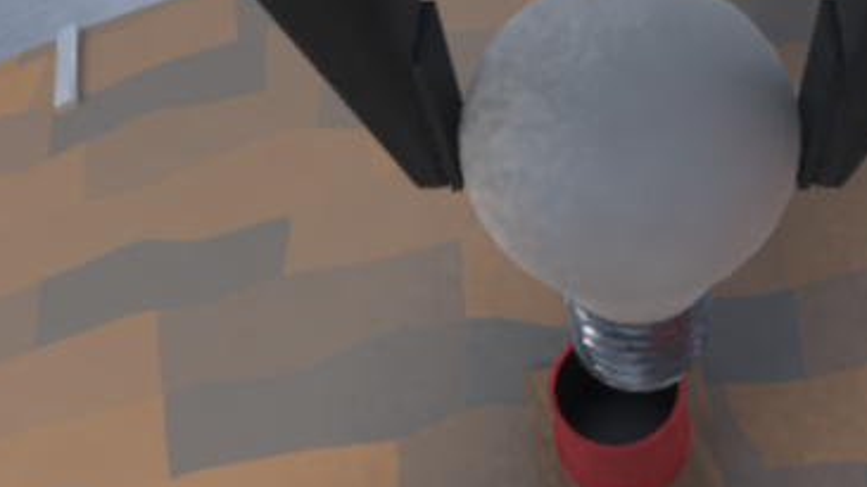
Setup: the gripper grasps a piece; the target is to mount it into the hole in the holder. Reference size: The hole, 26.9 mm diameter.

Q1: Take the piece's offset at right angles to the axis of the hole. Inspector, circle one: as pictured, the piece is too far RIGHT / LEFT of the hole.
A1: Right
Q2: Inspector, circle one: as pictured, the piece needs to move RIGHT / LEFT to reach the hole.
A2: Left
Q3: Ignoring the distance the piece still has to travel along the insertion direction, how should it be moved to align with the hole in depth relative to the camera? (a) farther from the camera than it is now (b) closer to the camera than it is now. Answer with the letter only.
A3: b
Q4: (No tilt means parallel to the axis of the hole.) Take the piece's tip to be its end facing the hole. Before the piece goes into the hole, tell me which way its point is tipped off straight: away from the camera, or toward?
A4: Toward
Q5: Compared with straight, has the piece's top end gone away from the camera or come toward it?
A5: Away
